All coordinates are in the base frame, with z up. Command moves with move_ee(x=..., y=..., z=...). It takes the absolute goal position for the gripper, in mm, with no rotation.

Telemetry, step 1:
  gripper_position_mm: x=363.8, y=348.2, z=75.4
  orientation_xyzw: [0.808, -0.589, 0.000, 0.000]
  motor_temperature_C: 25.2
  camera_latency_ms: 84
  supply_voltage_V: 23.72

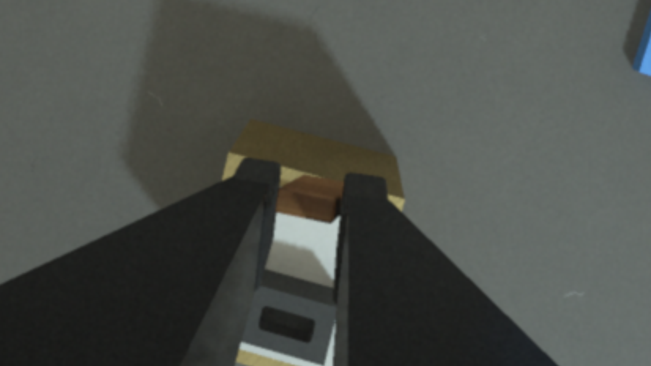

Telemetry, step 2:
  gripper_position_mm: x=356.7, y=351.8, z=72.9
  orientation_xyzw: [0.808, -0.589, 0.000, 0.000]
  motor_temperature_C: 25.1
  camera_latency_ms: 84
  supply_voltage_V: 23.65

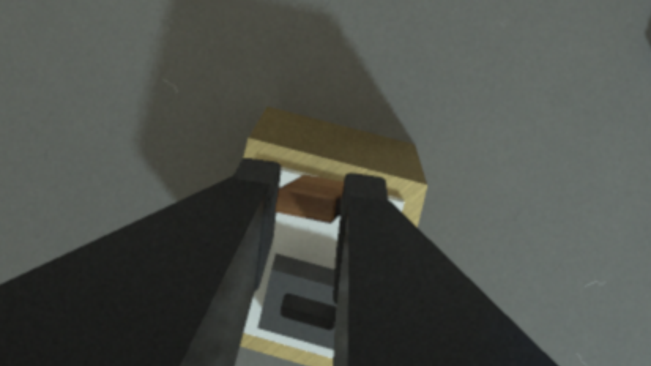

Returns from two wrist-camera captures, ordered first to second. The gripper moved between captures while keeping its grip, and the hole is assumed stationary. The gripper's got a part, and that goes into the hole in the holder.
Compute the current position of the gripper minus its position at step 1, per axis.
x=-7.1, y=3.6, z=-2.5
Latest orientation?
[0.808, -0.589, 0.000, 0.000]
